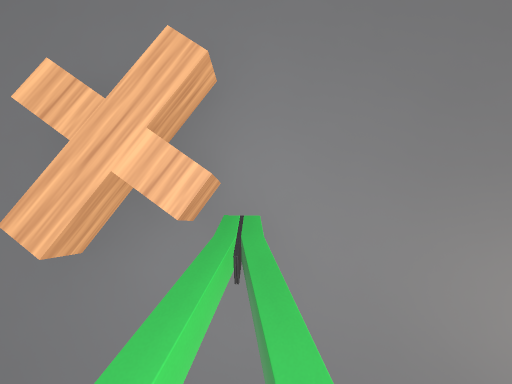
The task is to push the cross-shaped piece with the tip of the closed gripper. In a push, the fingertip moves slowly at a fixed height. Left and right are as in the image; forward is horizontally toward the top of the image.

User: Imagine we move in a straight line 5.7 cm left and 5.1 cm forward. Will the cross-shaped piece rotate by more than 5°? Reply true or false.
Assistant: true

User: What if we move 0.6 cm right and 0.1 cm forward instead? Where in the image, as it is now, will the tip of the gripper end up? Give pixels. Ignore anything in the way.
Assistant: [252, 226]

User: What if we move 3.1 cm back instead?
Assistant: [241, 284]
